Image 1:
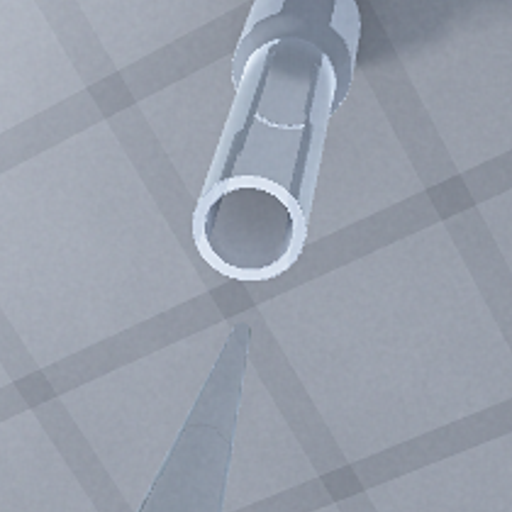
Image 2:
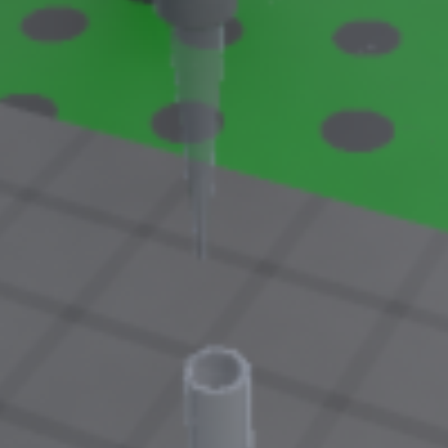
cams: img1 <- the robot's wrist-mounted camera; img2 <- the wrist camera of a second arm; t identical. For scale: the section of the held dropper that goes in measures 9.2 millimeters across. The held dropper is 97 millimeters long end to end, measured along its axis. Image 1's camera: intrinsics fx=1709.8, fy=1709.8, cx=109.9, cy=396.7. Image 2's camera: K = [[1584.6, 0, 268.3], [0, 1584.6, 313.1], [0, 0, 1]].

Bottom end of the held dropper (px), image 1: (242, 330)
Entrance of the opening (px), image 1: (248, 229)
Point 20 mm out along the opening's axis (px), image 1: (227, 305)
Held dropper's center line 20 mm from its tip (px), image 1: (208, 432)
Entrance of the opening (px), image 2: (216, 370)
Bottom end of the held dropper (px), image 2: (201, 256)
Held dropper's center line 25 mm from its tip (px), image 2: (199, 144)
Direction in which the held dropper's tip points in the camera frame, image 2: [-0.01, 0.72, 0.69]
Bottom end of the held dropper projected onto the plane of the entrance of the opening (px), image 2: (207, 365)
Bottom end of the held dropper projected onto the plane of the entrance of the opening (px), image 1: (268, 224)

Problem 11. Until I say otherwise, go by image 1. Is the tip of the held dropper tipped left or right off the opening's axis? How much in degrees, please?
Right, 2 deg

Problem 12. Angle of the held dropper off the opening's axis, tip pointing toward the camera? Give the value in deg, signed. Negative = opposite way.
1

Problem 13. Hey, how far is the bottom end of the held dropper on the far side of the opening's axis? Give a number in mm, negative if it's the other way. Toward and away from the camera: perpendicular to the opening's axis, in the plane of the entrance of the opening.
-1.1

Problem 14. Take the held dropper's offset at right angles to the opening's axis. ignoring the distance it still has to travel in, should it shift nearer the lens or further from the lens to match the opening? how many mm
further from the lens, 1.1 mm

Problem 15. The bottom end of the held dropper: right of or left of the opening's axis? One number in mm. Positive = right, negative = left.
2.0

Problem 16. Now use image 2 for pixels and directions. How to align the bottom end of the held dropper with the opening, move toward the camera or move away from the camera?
Toward

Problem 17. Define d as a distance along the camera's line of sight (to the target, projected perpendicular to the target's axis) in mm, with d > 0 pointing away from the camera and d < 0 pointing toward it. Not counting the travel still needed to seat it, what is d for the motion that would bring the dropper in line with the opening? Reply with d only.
-1.5
